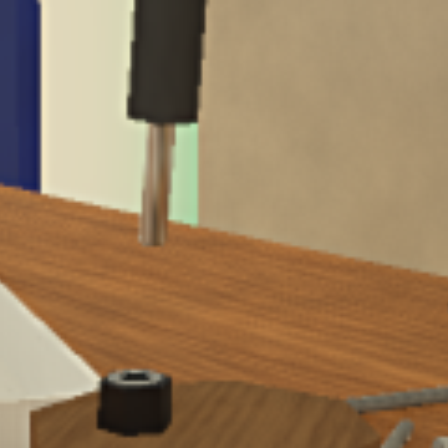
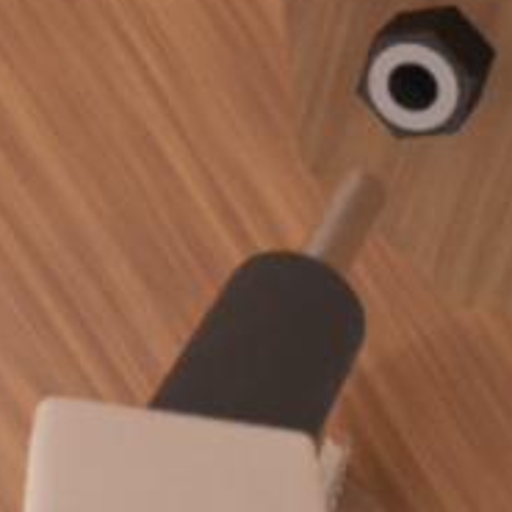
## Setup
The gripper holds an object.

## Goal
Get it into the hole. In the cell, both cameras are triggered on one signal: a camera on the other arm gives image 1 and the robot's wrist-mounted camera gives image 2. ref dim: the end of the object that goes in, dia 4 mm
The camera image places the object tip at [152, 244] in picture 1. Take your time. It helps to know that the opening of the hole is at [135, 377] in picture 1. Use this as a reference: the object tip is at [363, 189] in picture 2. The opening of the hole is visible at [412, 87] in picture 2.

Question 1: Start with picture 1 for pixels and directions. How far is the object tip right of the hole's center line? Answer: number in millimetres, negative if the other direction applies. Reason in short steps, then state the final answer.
Leading end at [152, 244], hole at [135, 377]
Gap along the axis ≈ 19.6 mm
Pushed straight in, it lands at [151, 378]
Its miss has a component of 16.1 px right
Scale that way ≈ 6.94 px/mm
Offset = 16.1 / 6.94 = 2.3 mm
So: +2.3

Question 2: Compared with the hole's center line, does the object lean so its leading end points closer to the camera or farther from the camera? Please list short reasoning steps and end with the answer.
If it were straight, the object would be seen about 80° from end-on
It's seen about 77° from end-on
Its tail end leans 80 - 77 = 3° closer to the camera, so its leading end points farther from the camera
So: farther

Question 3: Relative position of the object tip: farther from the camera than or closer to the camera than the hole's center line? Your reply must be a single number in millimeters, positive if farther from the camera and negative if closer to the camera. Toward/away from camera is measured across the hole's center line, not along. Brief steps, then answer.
Picture 1: leading end at [152, 244], hole at [135, 377]
Picture 2: leading end at [363, 189], hole at [412, 87]
Let g be the gap along the axis, d the offset away from picture 1's camera, and s the offset to the right in picture 1
s ≈ 2.3 mm
In picture 1 it looks 18.8 mm out along the axis: 0.97 g + 0.26 d = 18.8
In picture 2 it looks 8.4 mm out along the axis: 0.47 g - 0.73 d - 0.5 s = 8.4
Solving: g = 19.5 mm, d = -0.5 mm
So: -0.5
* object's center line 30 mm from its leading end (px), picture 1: [168, 33]
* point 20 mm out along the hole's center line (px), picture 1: [136, 241]
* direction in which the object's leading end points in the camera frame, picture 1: [-0.06, 0.99, 0.13]
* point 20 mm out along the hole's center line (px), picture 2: [333, 179]
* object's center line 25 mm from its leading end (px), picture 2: [261, 373]
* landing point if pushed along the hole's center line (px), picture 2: [438, 97]

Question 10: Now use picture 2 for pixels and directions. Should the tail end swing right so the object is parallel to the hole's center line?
no

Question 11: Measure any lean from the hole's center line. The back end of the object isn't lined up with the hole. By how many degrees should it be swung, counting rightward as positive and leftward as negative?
-4°

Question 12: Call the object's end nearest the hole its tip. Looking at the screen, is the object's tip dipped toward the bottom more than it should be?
No

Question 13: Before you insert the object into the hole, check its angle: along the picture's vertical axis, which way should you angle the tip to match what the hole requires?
Down
